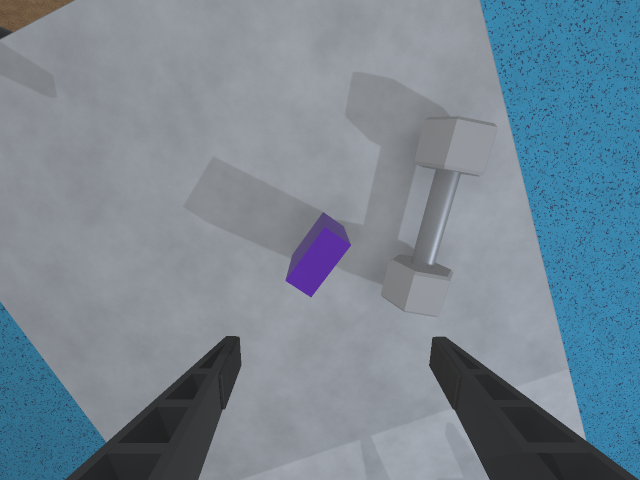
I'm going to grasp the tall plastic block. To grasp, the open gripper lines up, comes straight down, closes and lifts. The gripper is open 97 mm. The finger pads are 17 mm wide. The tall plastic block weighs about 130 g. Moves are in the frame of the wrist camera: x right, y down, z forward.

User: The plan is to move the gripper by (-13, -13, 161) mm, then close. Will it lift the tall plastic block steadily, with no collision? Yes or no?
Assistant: No

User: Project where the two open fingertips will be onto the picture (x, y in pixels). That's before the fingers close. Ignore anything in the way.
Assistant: (268, 281) and (361, 281)

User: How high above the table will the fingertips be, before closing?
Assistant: 44 mm
